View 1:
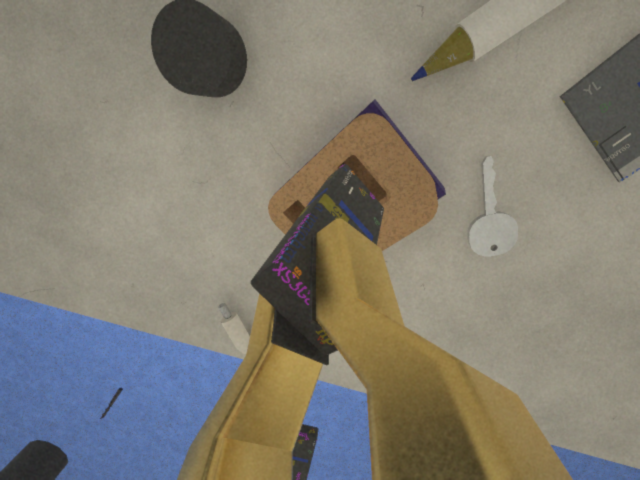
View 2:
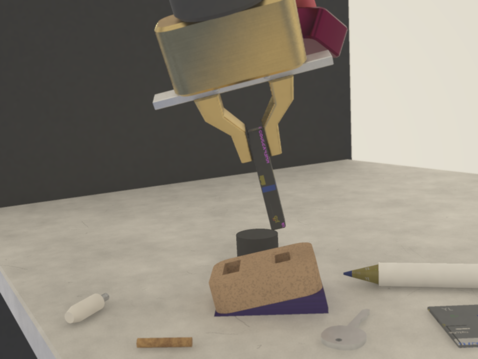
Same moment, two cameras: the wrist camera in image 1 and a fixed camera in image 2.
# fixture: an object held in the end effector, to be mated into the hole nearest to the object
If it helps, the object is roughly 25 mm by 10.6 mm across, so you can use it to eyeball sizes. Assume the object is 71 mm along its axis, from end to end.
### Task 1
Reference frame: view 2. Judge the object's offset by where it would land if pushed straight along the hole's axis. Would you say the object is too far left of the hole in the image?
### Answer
No
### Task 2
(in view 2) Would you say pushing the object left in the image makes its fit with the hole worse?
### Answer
No
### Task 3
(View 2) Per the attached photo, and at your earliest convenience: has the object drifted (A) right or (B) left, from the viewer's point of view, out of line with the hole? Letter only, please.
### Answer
A
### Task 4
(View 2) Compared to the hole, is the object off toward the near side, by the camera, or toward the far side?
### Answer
Toward the far side, 2 mm.
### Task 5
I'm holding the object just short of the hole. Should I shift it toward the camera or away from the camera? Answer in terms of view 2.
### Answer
I should shift it toward the camera.
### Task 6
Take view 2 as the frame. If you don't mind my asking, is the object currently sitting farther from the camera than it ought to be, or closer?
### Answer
farther
